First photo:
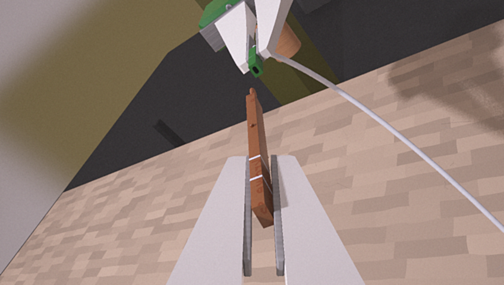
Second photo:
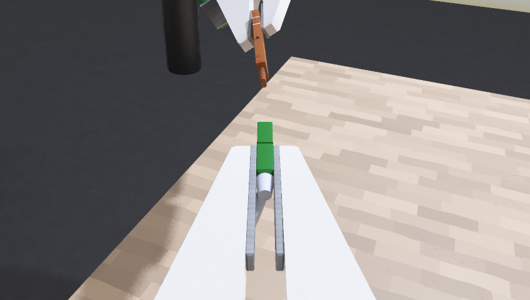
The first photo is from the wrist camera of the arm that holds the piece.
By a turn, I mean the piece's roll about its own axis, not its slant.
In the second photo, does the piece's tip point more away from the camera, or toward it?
toward
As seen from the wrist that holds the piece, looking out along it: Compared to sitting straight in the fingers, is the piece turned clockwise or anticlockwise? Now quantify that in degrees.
22° anticlockwise
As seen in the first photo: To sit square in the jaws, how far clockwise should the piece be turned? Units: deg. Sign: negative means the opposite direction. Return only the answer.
22
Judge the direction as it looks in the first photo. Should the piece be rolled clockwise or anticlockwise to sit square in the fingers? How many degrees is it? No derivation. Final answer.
22° clockwise
